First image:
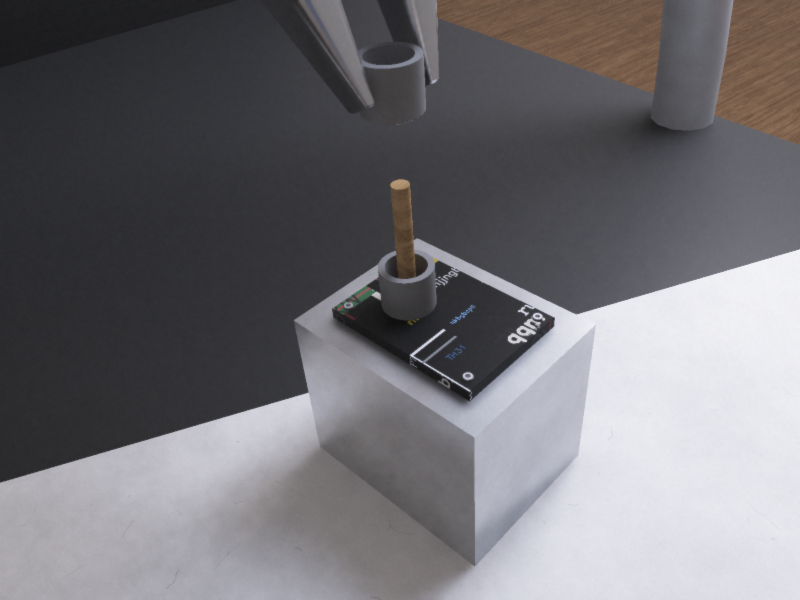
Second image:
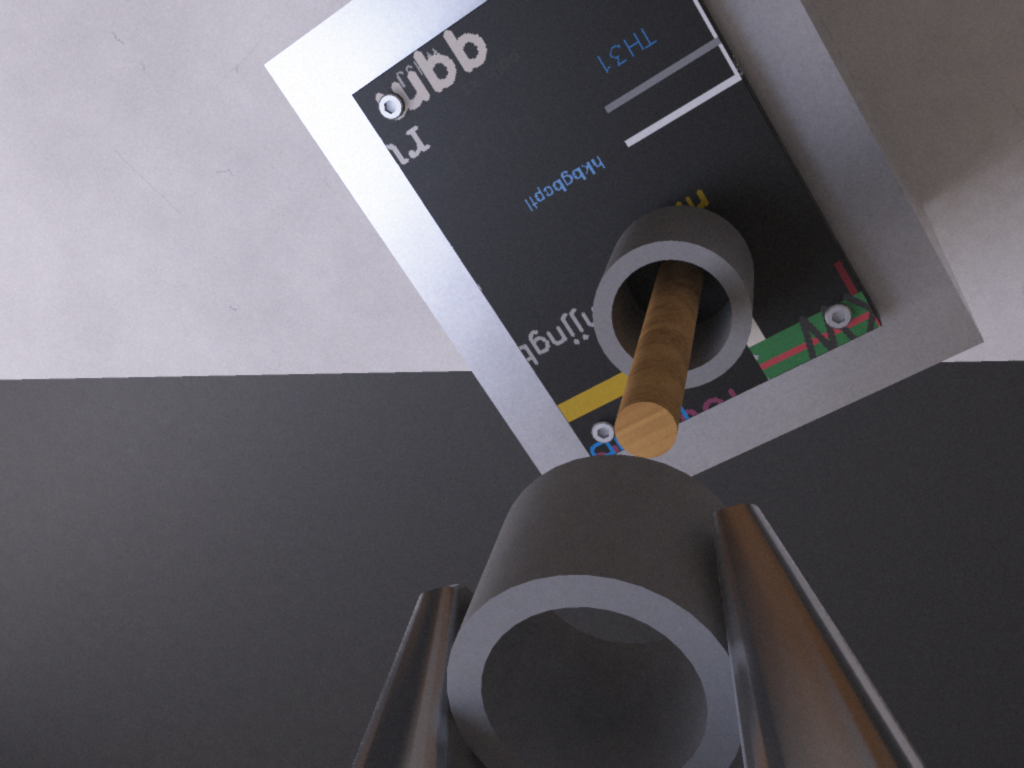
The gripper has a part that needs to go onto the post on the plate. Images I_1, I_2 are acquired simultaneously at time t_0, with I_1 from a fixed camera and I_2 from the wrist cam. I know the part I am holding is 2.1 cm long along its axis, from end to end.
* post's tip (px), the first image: x=400, y=184
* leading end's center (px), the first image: x=392, y=110
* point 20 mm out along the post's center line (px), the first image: x=396, y=140
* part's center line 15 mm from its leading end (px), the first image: x=389, y=72
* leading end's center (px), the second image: x=622, y=564
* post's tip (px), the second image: x=645, y=430
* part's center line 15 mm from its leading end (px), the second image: x=602, y=655
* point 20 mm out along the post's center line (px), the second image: x=628, y=508
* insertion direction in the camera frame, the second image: [0.20, -0.40, 0.89]
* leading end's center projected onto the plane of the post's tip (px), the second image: x=652, y=423
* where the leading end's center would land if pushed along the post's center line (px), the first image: x=398, y=186
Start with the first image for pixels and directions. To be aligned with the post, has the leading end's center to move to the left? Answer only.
no
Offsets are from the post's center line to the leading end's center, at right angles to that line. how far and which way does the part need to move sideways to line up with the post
0.6 mm right
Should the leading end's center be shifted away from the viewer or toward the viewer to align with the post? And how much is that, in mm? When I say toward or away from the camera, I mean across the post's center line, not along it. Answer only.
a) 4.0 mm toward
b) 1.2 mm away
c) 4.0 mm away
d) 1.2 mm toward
b
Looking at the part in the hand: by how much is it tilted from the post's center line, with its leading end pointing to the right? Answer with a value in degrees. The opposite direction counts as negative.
0
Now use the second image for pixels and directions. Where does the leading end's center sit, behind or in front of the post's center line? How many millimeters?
1.2 mm in front
